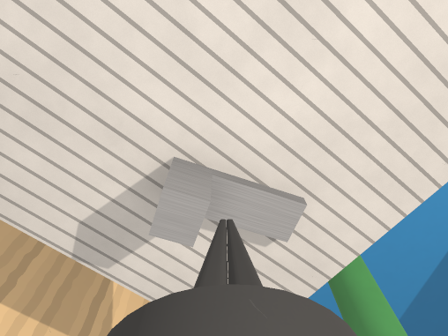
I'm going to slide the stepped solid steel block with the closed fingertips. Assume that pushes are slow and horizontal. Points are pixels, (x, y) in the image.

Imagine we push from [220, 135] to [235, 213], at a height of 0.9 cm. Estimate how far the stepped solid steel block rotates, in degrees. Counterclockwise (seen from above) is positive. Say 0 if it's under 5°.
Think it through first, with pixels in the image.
In the image, it goes mostly down.
The center of mass is at [208, 202]. Projected to the push's height, it's at [209, 195].
The push's line passes right of the center of mass.
Pushing down, right of the center of mass, turns it clockwise.
Answer: -37
